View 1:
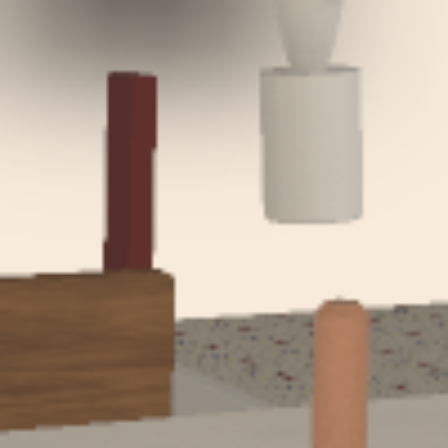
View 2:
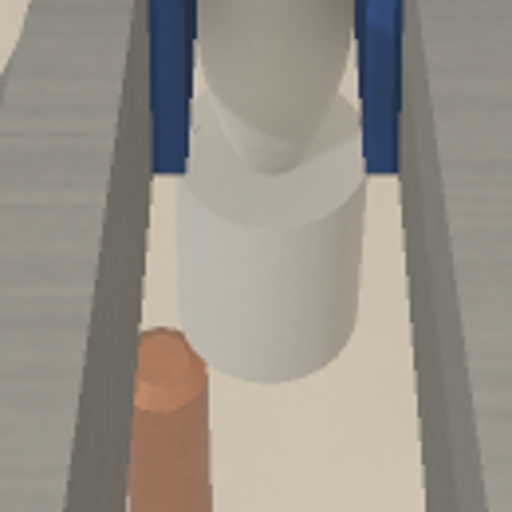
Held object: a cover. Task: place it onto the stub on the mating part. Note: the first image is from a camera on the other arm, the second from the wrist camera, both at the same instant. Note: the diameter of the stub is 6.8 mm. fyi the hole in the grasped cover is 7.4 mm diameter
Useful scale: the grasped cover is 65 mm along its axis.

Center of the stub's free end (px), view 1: [343, 301]
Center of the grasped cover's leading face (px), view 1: [313, 216]
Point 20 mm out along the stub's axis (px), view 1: [347, 139]
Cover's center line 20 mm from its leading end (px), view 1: [309, 57]
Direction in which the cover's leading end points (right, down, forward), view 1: [0.03, 0.99, 0.12]
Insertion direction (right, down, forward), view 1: [-0.02, 1.00, 0.09]
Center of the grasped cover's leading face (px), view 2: [267, 306]
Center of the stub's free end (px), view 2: [160, 360]
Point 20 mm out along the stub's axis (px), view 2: [150, 215]
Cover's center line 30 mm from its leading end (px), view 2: [274, 31]
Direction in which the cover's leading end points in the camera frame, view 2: [-0.02, 0.70, 0.71]
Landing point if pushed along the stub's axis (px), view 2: [267, 371]
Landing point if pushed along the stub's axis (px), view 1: [311, 291]

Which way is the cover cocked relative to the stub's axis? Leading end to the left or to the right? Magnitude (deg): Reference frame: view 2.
Left, 0.7°

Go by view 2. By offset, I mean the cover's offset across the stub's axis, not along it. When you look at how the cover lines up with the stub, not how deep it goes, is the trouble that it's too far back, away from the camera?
No

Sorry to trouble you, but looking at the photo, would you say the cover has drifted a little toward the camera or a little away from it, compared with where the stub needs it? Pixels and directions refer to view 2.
toward

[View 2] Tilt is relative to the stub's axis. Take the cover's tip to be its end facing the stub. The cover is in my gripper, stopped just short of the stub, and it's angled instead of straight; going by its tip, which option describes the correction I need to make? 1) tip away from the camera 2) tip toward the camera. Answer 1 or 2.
1

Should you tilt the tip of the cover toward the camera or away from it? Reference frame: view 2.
away
